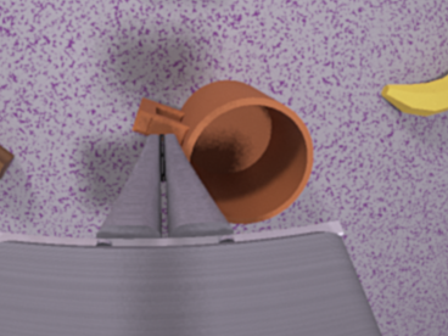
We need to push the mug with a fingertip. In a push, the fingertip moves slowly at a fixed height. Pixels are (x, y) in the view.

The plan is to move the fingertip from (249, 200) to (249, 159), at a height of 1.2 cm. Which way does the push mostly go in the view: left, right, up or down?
up

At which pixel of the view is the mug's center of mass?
(225, 139)

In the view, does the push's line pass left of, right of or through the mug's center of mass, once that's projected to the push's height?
Right of it

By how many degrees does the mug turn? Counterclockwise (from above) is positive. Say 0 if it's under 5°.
9
